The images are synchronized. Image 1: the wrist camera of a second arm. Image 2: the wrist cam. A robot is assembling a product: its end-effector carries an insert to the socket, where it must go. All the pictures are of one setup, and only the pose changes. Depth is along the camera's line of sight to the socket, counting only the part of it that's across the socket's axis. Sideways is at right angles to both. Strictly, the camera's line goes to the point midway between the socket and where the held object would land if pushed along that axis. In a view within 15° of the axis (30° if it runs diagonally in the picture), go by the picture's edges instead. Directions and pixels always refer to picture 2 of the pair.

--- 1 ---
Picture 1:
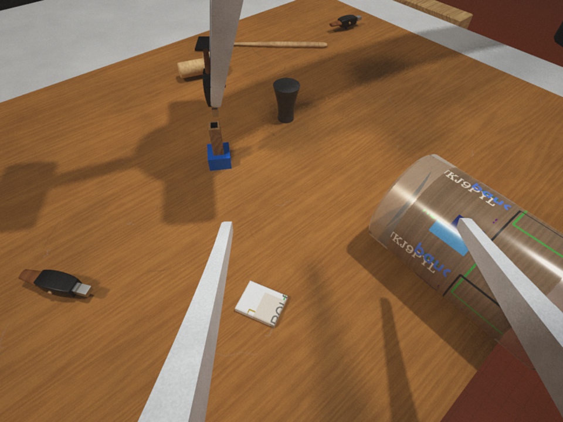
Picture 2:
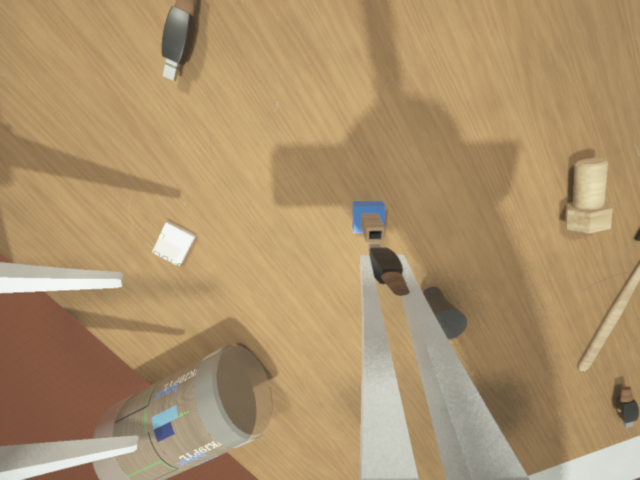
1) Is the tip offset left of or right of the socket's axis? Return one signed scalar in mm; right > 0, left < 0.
-3.1
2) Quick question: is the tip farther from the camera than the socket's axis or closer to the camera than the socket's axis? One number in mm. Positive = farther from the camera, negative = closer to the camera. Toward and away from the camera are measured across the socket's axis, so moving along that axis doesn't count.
1.6
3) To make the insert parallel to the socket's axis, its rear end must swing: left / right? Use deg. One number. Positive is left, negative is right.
6
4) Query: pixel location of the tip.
[373, 247]
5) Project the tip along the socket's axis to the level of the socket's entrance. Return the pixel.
[370, 239]

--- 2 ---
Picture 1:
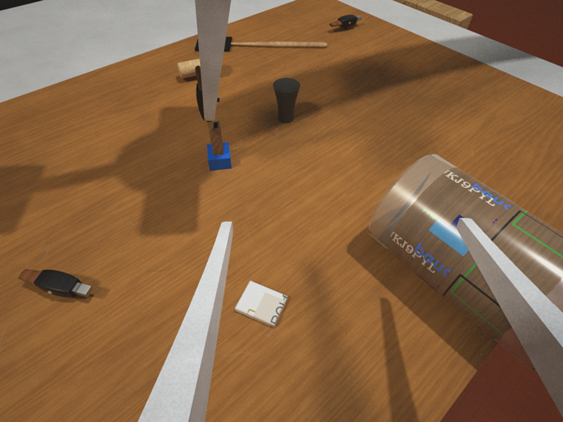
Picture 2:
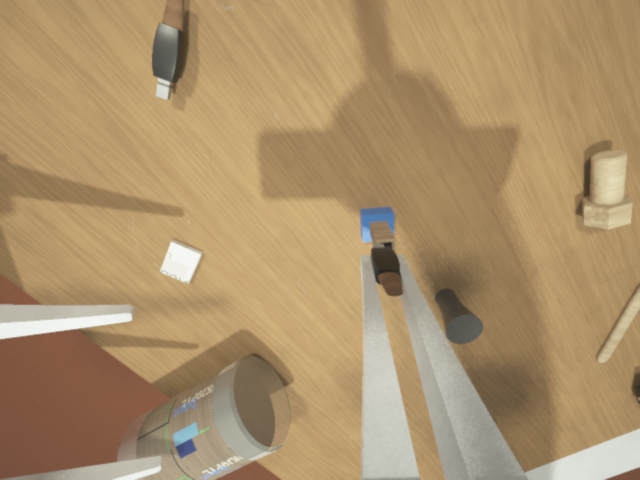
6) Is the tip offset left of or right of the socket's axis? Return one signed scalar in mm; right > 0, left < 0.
-4.0
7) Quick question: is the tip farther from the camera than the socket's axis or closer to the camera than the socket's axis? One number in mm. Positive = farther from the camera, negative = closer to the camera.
-3.2
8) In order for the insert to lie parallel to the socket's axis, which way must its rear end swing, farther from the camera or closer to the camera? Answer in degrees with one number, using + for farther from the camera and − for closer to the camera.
3
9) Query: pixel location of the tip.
[377, 246]
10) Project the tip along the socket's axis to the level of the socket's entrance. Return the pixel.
[376, 244]

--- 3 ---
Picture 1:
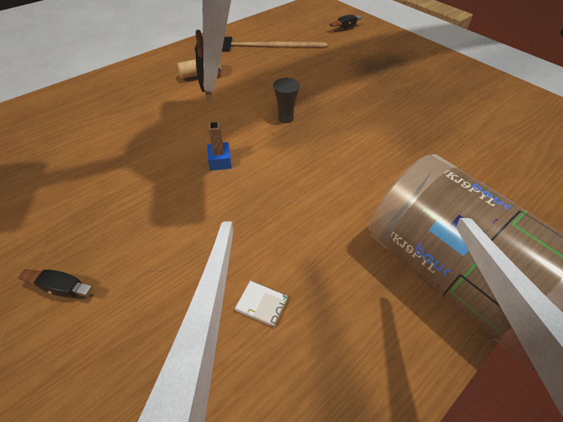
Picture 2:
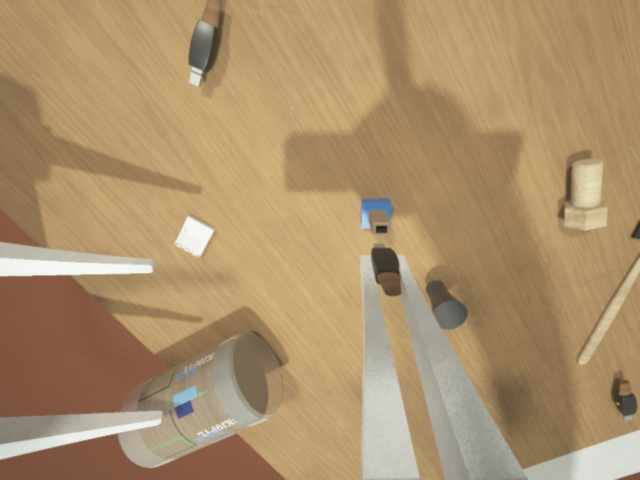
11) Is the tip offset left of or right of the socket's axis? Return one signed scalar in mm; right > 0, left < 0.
-4.6
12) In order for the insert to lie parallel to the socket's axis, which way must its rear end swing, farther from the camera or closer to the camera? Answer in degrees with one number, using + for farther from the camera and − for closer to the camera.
0
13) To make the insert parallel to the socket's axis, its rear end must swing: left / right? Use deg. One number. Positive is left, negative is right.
0
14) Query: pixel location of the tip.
[378, 246]
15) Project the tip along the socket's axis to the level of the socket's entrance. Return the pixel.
[373, 229]

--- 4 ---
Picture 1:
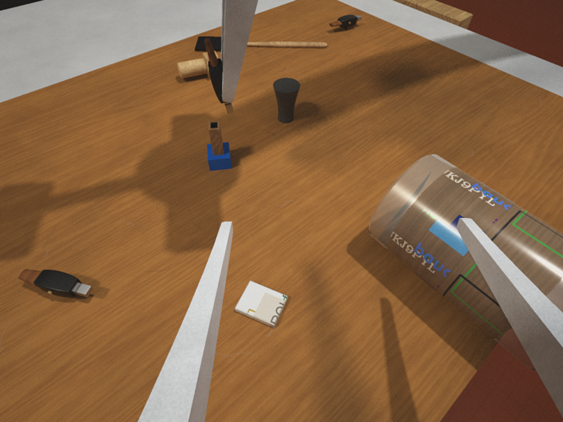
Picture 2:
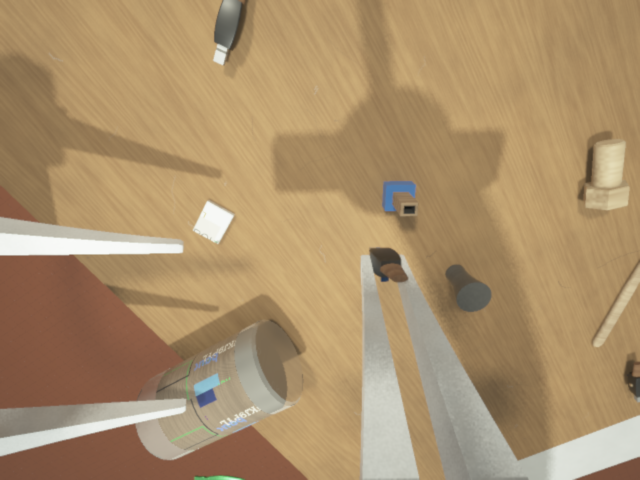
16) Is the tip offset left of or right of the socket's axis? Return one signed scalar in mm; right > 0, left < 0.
-27.4
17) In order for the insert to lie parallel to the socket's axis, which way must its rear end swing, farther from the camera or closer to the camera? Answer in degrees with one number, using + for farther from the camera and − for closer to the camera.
7
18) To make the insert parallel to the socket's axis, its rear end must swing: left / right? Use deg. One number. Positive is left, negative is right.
9
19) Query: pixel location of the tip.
[374, 250]
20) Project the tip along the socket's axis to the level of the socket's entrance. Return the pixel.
[367, 231]

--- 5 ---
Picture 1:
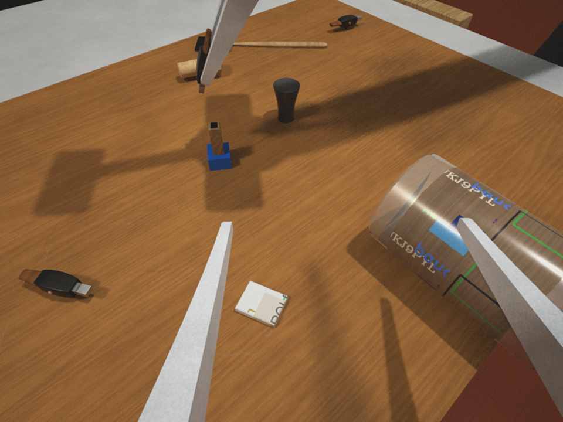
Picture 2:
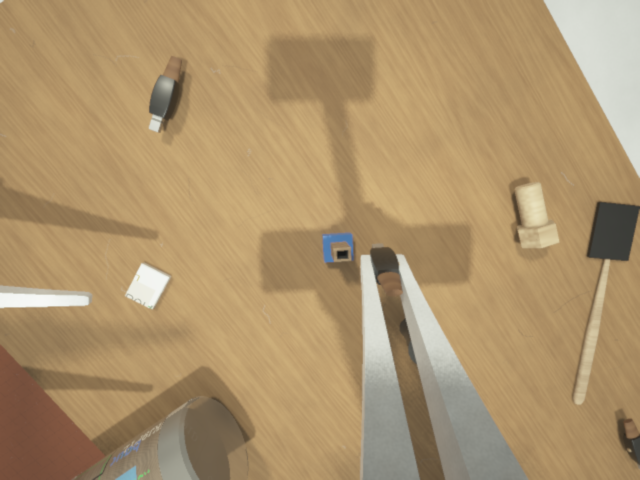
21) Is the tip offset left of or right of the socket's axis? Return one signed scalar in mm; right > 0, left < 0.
16.1
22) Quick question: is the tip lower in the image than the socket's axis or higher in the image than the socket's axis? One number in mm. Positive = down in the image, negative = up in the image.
-7.2
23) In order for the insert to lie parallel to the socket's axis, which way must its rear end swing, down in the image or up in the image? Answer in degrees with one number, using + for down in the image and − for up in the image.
-16
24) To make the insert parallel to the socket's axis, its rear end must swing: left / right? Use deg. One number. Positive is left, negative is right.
-3
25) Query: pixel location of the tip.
[377, 246]
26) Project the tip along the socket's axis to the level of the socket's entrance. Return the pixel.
[370, 242]
